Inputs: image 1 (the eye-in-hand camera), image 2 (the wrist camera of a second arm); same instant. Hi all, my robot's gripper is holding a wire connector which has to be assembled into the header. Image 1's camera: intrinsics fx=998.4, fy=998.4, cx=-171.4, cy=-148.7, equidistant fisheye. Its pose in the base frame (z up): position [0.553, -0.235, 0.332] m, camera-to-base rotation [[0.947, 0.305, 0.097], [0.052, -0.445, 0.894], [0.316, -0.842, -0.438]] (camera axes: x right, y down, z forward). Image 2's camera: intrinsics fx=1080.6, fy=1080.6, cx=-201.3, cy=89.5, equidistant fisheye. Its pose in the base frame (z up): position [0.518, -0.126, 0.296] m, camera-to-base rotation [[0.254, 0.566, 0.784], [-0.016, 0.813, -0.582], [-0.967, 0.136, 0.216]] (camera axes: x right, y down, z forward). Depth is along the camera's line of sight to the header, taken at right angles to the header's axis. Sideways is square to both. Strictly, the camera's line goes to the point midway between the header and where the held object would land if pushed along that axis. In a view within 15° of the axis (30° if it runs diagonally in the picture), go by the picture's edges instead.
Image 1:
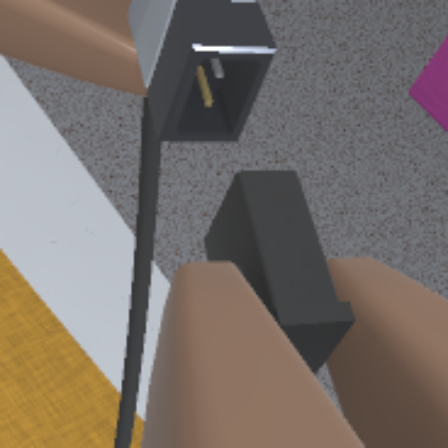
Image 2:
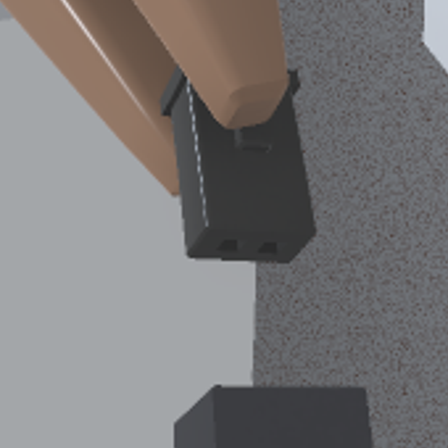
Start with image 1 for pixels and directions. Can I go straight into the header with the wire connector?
Yes. It's lined up and straight, so guide it straight in.

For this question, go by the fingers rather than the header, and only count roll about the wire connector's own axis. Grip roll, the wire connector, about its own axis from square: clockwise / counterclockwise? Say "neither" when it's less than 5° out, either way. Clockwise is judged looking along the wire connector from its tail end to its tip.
neither
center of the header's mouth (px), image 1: [217, 99]
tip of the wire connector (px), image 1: [249, 206]
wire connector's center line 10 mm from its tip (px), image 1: [271, 287]
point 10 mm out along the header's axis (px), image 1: [237, 166]
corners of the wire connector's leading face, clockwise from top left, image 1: [236, 168], [298, 168], [260, 241], [201, 242]
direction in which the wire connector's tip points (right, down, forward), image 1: [0.08, -0.51, 0.86]
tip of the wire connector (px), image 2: [251, 246]
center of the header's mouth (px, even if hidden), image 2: [268, 403]
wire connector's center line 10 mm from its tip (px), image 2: [239, 155]
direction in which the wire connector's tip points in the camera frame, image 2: [-0.09, 0.82, -0.56]
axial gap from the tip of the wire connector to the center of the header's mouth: 15.5 mm
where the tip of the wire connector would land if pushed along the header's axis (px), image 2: [268, 403]
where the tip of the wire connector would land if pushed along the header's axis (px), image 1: [217, 99]

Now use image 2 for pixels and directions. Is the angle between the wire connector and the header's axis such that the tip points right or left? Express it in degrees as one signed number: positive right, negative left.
0.0
